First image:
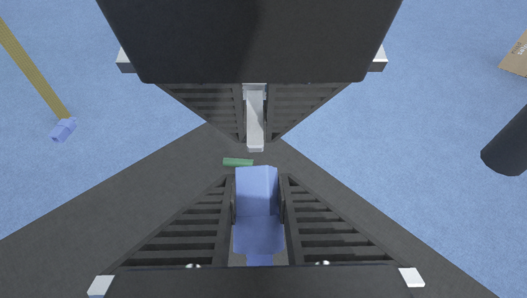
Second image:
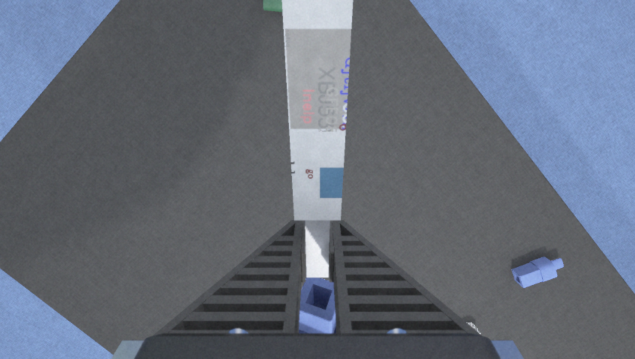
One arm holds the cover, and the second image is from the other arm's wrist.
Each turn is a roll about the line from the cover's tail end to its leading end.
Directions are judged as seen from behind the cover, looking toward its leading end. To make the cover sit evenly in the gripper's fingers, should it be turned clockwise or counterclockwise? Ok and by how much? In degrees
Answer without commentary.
clockwise, 19.9°
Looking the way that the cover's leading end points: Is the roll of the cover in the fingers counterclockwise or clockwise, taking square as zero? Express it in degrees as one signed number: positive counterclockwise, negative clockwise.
19.9
